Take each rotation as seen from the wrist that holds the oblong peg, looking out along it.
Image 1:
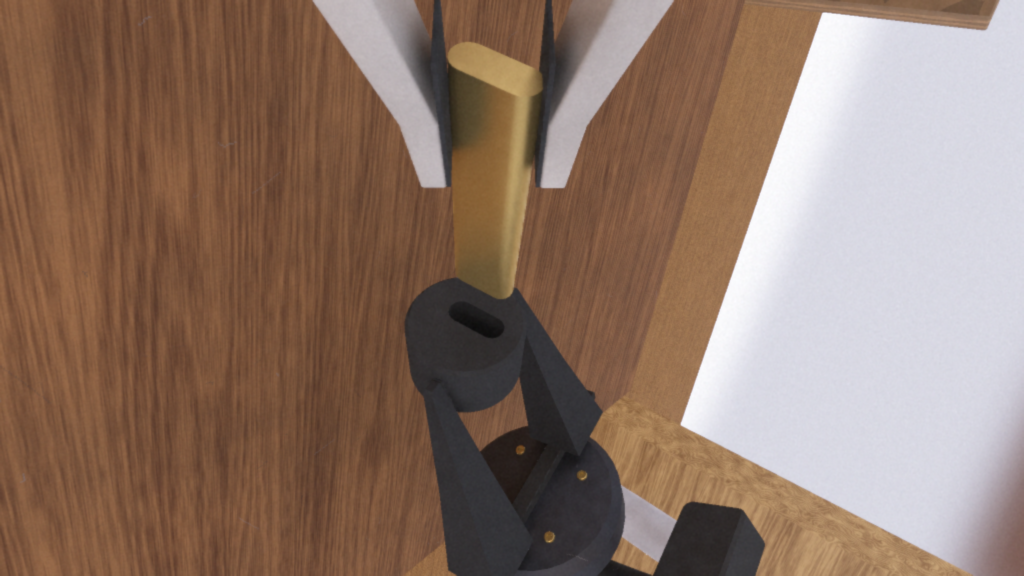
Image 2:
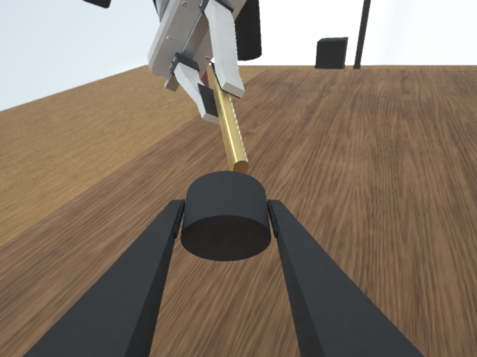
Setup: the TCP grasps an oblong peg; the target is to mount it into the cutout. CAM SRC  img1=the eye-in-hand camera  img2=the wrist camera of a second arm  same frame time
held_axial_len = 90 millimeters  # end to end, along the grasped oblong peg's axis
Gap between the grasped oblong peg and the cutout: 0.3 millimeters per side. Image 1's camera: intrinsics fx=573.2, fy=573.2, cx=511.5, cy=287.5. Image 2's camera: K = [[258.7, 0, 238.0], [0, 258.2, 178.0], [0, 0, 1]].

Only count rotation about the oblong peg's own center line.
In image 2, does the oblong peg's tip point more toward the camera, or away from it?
toward
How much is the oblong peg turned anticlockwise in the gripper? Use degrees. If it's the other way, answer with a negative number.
-29.6
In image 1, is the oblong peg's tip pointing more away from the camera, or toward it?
away
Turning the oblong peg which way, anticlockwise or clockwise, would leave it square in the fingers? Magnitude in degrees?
anticlockwise, 29.6 degrees
